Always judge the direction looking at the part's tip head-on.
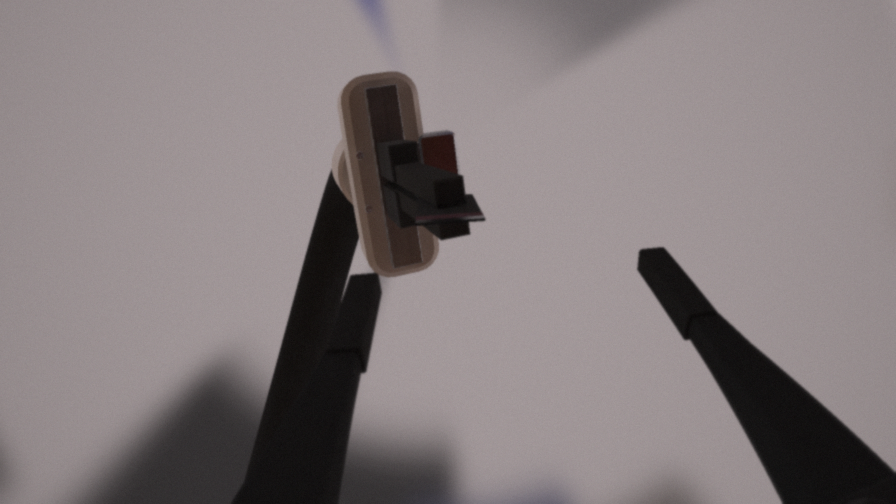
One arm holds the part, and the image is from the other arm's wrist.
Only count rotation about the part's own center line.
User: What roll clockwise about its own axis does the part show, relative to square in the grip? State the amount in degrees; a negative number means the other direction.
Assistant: 4
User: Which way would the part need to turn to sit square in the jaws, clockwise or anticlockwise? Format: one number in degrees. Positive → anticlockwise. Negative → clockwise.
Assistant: 4
